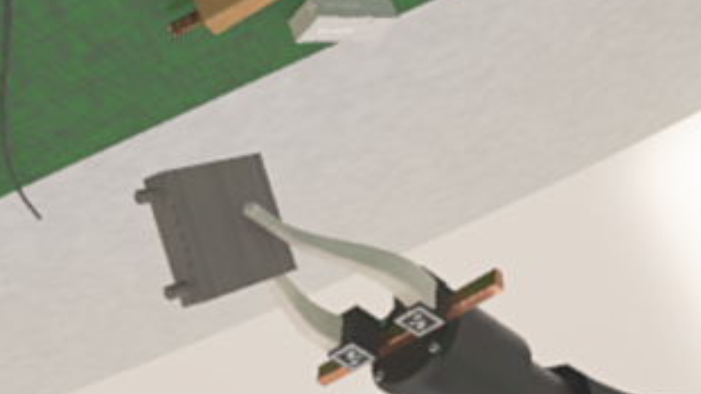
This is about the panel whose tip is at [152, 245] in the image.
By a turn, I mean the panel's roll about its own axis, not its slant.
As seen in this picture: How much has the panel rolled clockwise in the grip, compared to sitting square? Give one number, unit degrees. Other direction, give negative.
13

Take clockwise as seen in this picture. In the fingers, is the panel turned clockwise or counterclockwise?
clockwise

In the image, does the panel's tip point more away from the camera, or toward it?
toward

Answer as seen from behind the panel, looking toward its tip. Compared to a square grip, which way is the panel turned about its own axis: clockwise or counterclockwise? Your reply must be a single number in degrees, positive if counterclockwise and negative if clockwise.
13

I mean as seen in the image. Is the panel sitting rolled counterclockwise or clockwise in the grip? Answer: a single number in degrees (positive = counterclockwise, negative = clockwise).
-13
